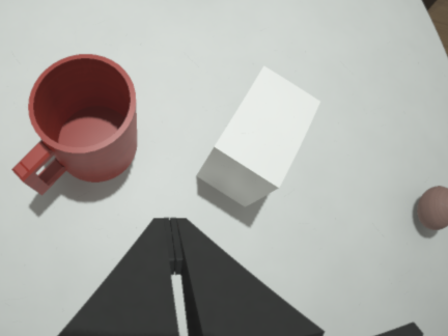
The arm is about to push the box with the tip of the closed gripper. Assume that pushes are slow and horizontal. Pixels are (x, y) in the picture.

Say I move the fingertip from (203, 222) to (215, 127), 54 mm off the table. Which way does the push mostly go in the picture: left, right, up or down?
up

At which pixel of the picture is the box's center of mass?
(255, 141)

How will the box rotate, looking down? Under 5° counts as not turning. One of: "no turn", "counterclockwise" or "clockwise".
clockwise
